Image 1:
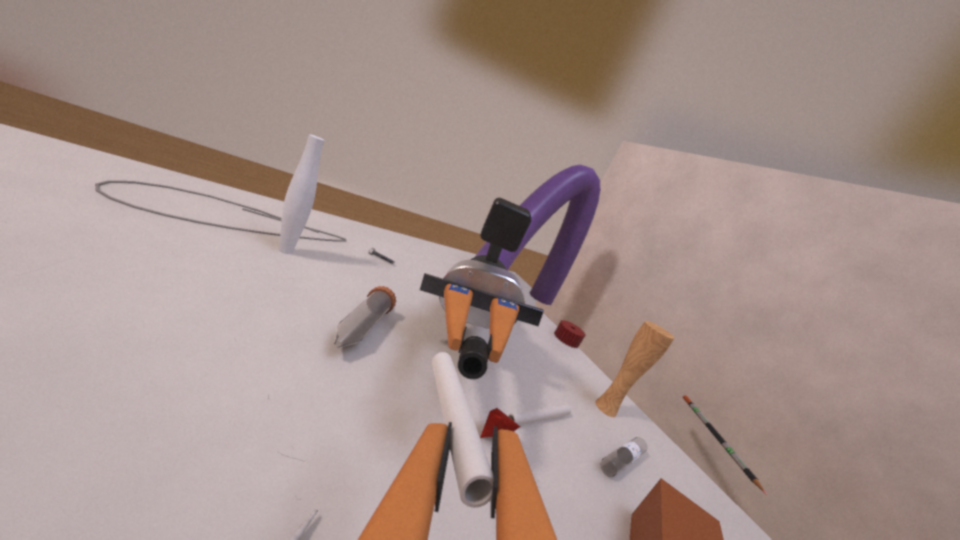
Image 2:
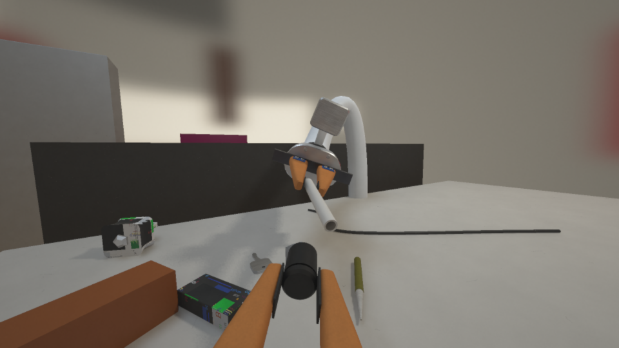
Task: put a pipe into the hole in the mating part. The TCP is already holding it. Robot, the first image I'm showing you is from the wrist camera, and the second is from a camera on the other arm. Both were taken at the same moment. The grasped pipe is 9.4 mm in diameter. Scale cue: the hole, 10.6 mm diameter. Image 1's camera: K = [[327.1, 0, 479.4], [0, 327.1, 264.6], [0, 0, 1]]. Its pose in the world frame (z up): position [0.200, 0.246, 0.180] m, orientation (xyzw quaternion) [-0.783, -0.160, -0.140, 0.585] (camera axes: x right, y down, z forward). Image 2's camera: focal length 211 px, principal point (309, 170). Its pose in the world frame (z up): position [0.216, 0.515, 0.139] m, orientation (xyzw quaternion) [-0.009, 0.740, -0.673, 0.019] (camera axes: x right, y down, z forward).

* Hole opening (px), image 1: (472, 366)
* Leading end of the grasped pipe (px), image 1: (441, 361)
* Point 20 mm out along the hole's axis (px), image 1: (469, 385)
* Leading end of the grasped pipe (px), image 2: (330, 225)
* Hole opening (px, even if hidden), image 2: (302, 255)
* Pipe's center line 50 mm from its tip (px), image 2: (313, 193)
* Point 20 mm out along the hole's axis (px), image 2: (304, 236)
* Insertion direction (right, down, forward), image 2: [-0.04, 0.21, -0.98]
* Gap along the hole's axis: 22.2 mm
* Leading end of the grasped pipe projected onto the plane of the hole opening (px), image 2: (333, 244)
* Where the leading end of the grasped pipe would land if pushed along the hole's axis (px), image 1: (448, 342)
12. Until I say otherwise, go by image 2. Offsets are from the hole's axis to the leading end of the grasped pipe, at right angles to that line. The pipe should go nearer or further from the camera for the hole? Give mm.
Further, 6.7 mm.
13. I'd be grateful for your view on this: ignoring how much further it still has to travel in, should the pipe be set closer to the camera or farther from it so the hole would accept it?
farther
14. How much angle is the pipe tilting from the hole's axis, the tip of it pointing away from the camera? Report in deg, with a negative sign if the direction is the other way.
8
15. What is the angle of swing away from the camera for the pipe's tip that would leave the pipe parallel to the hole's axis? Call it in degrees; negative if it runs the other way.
-8
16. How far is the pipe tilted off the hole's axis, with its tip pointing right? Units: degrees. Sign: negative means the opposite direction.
14
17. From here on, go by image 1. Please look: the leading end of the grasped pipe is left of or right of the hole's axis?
Left
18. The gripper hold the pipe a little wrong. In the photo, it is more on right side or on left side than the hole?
Left side
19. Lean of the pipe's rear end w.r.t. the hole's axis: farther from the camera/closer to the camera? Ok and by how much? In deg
Closer, 5 degrees
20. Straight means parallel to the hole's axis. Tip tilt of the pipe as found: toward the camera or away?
As found, the tip is tilted 5° away from the camera.
